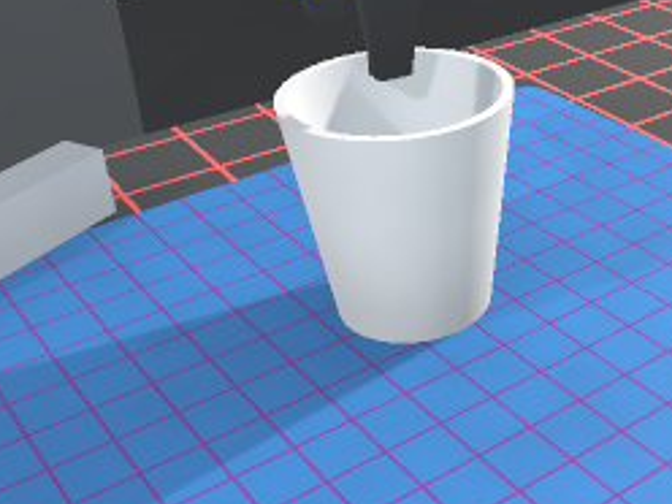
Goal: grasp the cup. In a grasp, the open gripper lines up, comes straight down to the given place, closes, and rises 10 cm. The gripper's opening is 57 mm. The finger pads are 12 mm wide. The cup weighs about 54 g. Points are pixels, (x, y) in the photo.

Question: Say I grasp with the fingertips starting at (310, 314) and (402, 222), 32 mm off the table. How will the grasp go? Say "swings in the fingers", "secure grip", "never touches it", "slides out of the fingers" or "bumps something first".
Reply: secure grip
